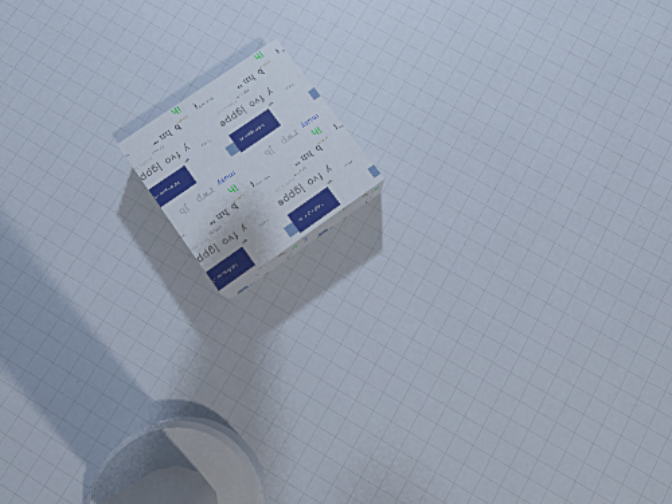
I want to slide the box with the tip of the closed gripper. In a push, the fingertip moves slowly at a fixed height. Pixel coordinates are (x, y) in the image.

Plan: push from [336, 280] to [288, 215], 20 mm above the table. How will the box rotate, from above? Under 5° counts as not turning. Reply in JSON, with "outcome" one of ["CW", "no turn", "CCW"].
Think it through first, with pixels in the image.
In the image, it goes mostly up.
The center of mass is at [253, 169]. Projected to the push's height, it's at [251, 165].
The push's line passes through the center of mass.
Pushing up, through the center of mass, slides it with almost no turn.
Answer: {"outcome": "no turn"}
